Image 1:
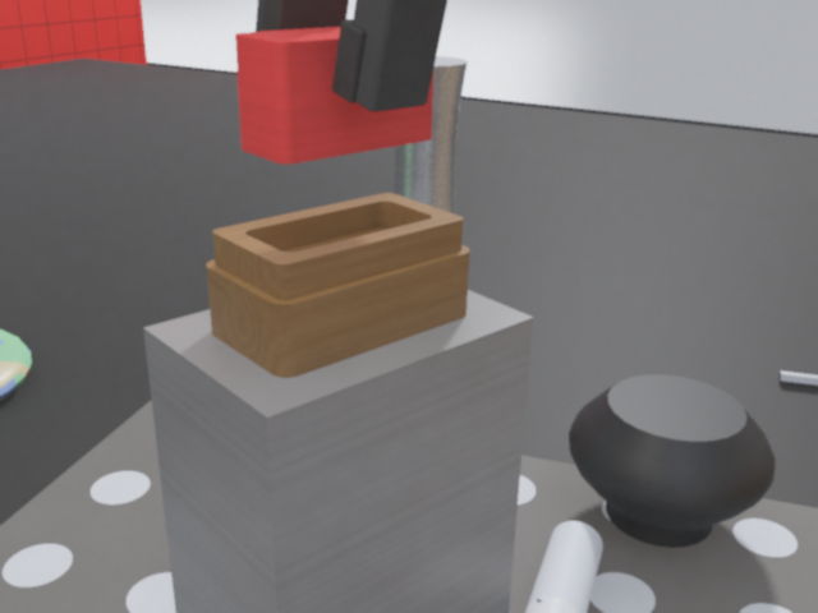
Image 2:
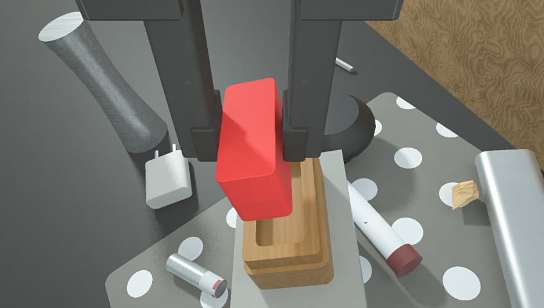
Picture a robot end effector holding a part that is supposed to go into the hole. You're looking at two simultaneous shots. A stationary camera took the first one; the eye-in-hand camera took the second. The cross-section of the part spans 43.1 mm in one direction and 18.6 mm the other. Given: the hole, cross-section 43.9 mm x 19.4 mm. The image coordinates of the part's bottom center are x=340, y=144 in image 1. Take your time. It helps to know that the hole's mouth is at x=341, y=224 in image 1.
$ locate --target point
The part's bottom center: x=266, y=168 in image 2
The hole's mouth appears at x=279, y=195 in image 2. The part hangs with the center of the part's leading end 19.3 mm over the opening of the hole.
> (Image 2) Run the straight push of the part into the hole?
Yes. It's lined up and straight, so slide it straight in.
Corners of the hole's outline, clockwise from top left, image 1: x=240, y=231, x=386, y=199, x=436, y=217, x=287, y=254
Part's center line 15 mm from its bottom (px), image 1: x=339, y=77
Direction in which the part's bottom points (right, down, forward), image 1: [-0.02, 0.92, 0.40]
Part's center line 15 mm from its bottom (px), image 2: x=255, y=143
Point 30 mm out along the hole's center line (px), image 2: x=259, y=150
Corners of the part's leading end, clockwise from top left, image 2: x=245, y=130, x=289, y=123, x=292, y=215, x=239, y=222
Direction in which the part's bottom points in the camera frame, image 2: [0.24, 0.61, 0.75]
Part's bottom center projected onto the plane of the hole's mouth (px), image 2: x=278, y=195
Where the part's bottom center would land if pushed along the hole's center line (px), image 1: x=341, y=224

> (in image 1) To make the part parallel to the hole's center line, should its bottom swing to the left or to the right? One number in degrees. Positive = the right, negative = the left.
0
